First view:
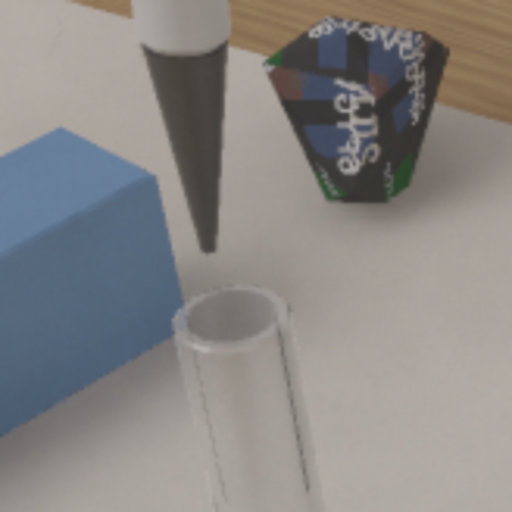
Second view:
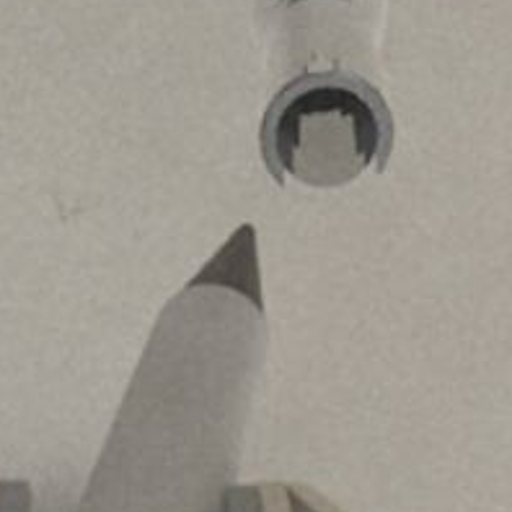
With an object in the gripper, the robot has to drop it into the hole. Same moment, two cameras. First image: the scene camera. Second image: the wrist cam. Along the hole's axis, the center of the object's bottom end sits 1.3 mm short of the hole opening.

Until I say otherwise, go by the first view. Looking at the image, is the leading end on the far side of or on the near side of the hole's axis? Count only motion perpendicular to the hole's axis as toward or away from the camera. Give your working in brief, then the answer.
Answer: The first view: leading end at (208, 249), hole at (231, 316)
The second view: leading end at (246, 232), hole at (326, 138)
Let g be the gap along the axis, d the offset away from the first view's camera, and s the offset to the right in the first view
s ≈ -0.9 mm
In the first view it looks 7.1 mm out along the axis: 0.83 g + 0.55 d = 7.1
In the second view it looks -7.9 mm across the axis (right is positive): -0.78 d - 0.63 s = -7.9
Solving: g = 1.4 mm, d = 10.9 mm
Answer: Far side
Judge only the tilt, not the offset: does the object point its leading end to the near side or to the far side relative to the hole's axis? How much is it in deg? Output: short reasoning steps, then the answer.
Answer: If it were straight, the object would be seen about 58° from end-on
It's seen about 61° from end-on
Its back end leans 61 - 58 = 3° to the far side, so its leading end points to the near side
Answer: 3 degrees to the near side
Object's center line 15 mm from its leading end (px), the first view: (193, 116)
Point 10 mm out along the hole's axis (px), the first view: (214, 231)
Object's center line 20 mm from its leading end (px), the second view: (217, 319)
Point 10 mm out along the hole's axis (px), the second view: (329, 175)
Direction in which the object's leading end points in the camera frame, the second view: [0.18, -0.50, 0.85]
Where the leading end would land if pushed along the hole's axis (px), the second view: (246, 227)
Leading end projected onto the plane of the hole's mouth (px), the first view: (210, 260)
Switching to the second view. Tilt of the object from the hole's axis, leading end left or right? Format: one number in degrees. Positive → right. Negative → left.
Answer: 5
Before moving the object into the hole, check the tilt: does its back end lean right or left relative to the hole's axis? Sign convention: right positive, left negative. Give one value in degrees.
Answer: -5
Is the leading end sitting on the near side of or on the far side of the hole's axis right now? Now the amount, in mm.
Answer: 8.2 mm to the far side
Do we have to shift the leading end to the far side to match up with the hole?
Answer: No
